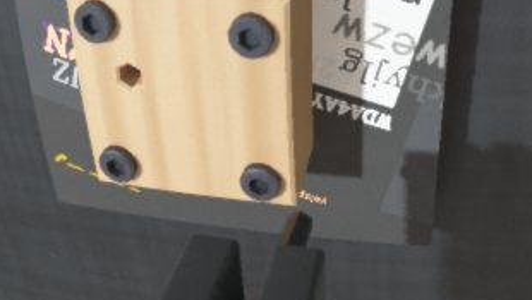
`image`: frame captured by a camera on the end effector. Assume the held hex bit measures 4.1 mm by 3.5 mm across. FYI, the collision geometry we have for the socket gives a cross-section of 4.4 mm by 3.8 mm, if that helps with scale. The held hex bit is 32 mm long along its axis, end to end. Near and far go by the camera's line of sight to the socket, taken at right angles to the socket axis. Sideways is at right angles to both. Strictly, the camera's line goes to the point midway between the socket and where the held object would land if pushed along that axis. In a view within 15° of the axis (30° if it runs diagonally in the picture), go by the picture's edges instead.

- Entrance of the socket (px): x=129, y=77
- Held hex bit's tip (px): x=301, y=219
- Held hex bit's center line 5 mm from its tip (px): x=292, y=241
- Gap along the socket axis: 10.2 mm
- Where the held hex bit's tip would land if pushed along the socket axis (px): x=311, y=179
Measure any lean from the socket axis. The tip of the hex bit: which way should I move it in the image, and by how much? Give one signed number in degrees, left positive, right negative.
5°
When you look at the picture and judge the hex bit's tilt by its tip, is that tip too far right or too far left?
The tip is too far right.
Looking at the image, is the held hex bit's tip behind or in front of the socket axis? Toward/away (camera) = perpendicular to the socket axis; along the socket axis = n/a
Behind
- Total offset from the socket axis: 33.4 mm
